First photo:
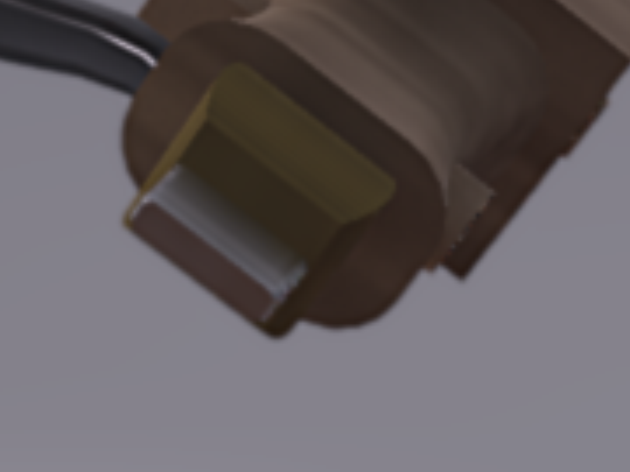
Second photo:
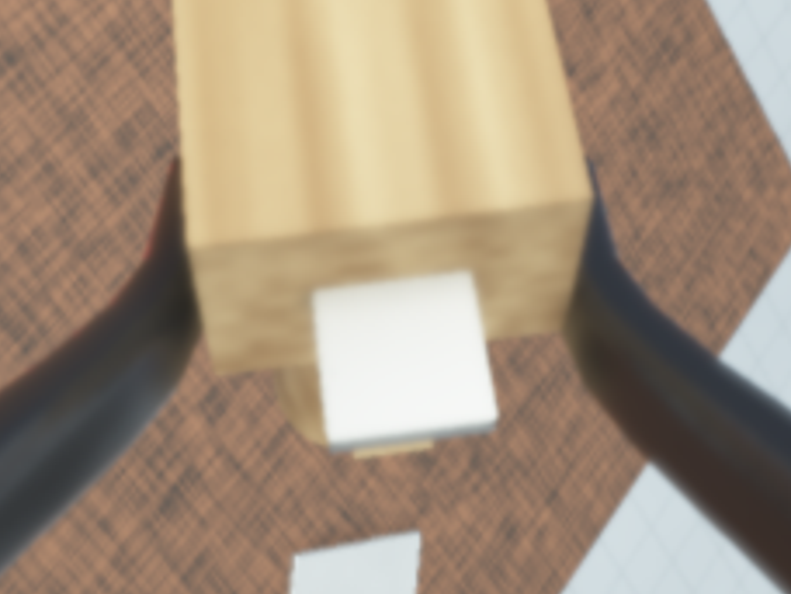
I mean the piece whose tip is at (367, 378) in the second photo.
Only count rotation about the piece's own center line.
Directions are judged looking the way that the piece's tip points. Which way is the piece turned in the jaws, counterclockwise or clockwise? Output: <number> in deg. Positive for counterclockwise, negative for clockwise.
+8
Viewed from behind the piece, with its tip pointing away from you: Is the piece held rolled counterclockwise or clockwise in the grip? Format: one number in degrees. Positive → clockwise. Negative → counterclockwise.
-8
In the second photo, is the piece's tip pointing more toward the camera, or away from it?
away
